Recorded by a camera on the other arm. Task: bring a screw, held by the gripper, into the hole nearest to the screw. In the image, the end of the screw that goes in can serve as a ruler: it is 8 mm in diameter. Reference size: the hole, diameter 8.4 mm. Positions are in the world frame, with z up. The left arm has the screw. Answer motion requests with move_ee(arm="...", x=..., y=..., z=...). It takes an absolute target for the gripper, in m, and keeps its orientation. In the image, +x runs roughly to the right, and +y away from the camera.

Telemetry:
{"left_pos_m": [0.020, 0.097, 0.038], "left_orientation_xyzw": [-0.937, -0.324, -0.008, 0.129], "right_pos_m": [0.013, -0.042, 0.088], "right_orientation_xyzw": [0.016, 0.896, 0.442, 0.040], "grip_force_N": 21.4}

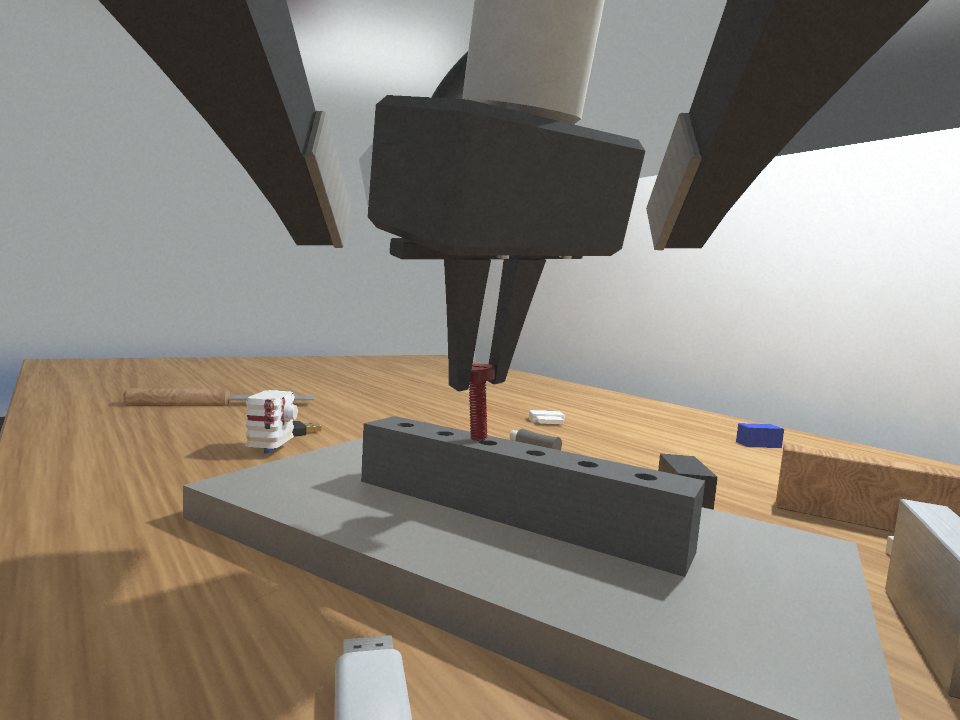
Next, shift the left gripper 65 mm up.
move_ee(arm="left", x=0.020, y=0.097, z=0.103)
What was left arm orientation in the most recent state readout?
[-0.937, -0.324, -0.008, 0.129]
